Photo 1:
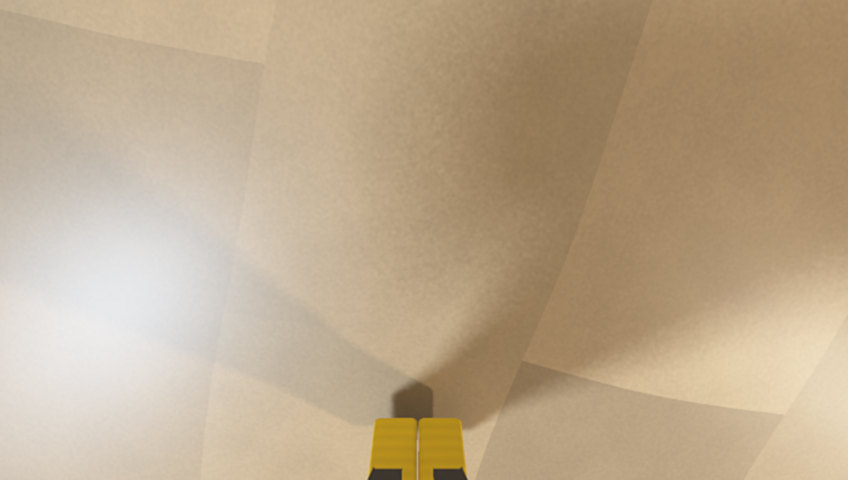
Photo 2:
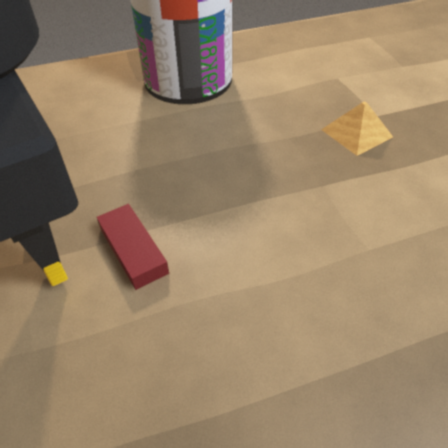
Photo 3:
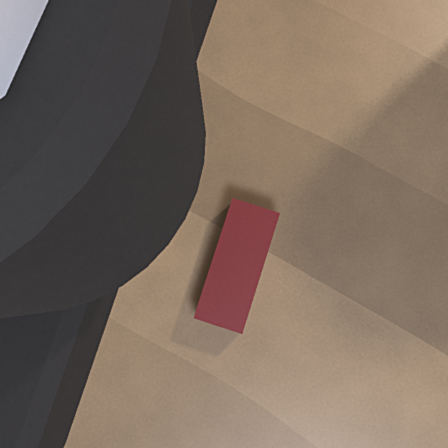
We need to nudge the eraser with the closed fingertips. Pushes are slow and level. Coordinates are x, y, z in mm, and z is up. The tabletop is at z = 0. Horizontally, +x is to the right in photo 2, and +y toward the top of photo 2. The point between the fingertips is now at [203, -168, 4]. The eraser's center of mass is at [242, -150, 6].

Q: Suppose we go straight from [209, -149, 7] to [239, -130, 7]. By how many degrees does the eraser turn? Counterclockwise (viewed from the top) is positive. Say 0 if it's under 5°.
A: -41
